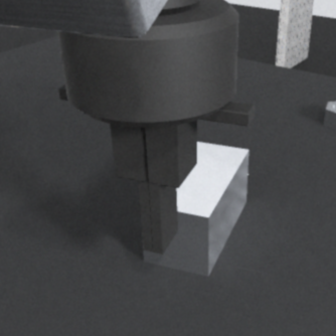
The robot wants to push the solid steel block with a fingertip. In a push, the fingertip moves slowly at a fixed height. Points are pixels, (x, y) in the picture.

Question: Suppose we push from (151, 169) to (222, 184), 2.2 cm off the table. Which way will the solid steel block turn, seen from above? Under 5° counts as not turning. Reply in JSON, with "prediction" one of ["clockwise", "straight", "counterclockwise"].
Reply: {"prediction": "clockwise"}
